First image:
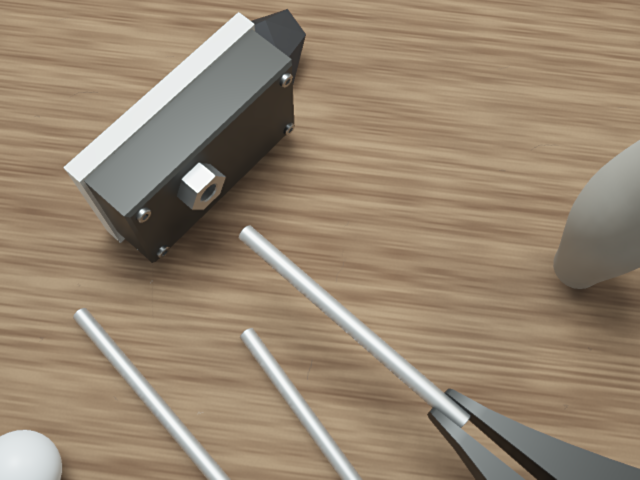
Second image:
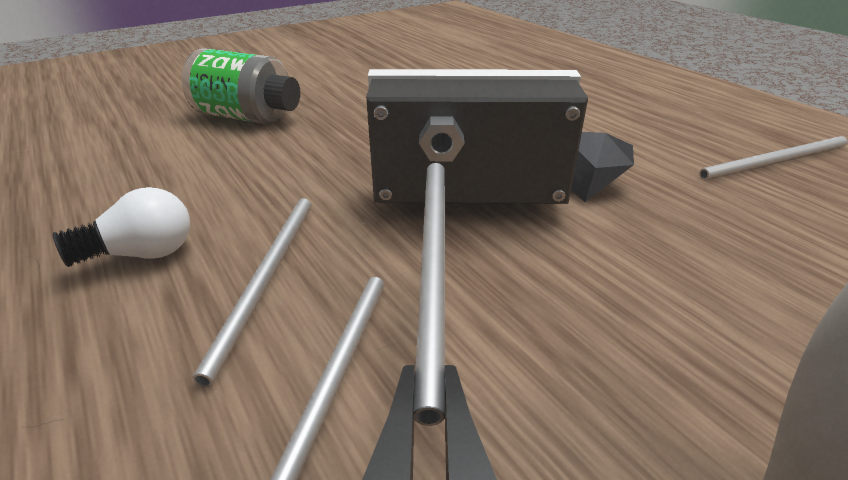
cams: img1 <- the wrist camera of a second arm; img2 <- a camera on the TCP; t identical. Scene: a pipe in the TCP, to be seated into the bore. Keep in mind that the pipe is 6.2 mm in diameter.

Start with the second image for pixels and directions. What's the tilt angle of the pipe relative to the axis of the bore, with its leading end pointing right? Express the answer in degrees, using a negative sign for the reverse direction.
1
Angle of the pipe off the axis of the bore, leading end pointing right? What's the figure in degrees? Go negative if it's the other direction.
1
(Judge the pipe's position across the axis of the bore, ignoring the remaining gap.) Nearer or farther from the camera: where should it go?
nearer
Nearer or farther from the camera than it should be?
farther
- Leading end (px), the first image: (244, 232)
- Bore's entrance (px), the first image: (209, 193)
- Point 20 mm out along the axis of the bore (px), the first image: (249, 227)
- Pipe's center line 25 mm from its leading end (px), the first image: (296, 277)
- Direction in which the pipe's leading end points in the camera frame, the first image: [-0.74, -0.63, 0.24]
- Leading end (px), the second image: (435, 171)
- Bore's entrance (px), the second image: (441, 143)
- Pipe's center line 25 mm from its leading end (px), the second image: (434, 209)
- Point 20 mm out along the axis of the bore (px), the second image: (442, 168)
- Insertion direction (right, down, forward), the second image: [0.01, -0.59, 0.81]
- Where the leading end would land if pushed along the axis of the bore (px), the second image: (435, 146)
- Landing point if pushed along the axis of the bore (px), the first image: (205, 198)
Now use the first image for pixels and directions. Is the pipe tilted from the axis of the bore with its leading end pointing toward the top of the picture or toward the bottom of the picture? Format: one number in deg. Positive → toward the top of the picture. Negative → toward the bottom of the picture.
1
